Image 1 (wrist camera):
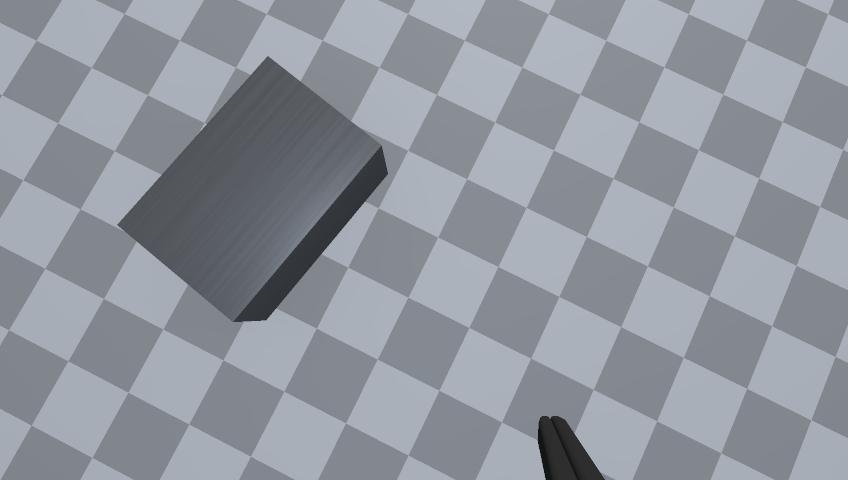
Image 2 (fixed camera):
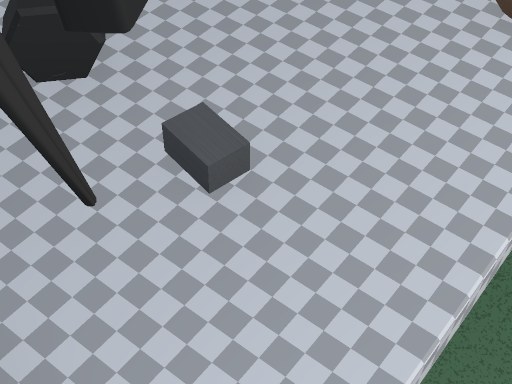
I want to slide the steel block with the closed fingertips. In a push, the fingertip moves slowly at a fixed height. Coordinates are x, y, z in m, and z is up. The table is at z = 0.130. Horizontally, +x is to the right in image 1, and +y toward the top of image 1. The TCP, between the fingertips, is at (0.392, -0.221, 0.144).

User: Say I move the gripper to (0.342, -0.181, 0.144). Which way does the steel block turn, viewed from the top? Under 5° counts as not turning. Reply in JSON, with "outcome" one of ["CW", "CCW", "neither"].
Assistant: {"outcome": "neither"}

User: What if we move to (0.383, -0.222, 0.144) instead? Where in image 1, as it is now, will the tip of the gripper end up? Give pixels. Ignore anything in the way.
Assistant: (505, 434)
